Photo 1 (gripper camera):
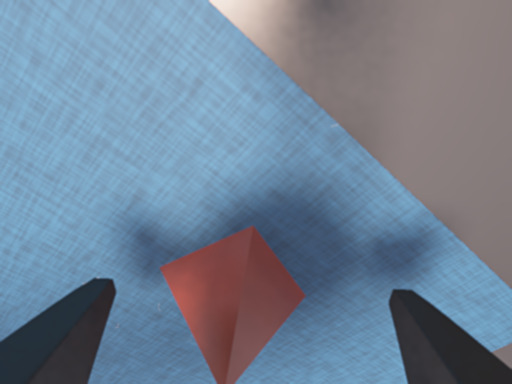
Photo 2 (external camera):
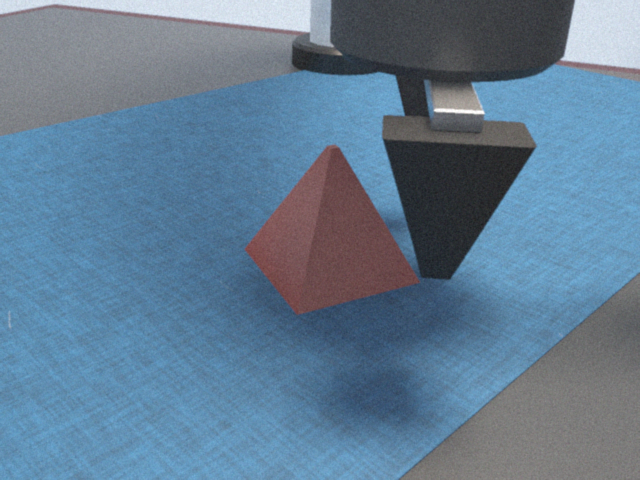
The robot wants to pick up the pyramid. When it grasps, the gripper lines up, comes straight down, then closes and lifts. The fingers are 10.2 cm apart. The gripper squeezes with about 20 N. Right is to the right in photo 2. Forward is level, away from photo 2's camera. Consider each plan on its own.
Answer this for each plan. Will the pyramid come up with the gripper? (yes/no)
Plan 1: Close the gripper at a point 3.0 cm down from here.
no
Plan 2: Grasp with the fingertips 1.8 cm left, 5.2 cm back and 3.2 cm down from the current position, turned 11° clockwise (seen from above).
no
